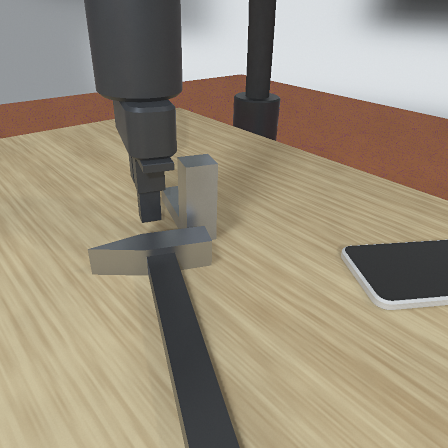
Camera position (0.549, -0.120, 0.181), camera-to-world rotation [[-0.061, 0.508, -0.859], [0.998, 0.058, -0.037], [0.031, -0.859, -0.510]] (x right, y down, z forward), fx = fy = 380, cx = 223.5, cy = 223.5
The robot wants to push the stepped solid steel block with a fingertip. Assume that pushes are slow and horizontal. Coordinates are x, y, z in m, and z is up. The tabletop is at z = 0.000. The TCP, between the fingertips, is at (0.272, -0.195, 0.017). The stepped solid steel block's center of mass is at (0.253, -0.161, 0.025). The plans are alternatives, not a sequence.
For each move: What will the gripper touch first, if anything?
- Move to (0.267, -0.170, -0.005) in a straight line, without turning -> The stepped solid steel block
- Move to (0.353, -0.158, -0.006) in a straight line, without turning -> The hammer
